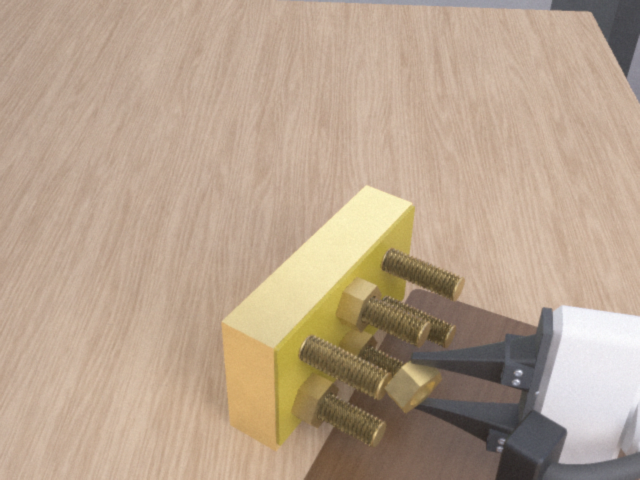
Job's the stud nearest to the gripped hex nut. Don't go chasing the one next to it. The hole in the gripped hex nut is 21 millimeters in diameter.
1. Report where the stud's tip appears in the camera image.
[384, 386]
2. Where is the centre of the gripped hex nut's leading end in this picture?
[404, 374]
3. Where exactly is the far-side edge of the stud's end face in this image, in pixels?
[388, 388]
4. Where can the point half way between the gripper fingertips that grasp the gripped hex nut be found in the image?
[408, 379]
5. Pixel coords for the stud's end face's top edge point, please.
[391, 374]
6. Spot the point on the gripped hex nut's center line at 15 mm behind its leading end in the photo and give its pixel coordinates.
[420, 391]
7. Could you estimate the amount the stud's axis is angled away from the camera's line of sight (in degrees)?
74.2°
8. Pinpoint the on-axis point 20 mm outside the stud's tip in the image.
[412, 400]
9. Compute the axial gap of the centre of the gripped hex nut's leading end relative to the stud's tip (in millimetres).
7.7 mm
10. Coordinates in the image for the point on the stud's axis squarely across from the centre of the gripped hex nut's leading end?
[395, 392]
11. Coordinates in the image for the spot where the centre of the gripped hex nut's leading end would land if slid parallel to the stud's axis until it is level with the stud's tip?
[393, 368]
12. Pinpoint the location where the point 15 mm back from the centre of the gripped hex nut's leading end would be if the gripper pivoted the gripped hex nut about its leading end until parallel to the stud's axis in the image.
[425, 384]
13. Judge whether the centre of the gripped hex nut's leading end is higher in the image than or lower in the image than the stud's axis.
Higher
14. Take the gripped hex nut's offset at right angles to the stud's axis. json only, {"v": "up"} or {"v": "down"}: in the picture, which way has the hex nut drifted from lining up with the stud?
{"v": "up"}
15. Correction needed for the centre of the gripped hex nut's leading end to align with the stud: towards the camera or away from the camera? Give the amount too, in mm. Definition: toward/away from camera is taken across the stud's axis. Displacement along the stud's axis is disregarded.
Hard to tell from this view: somewhere between 5.0 mm towards and 6.0 mm away. I'd look again from closer, or from another side.
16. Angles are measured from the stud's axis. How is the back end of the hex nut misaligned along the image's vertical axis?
Tilted down
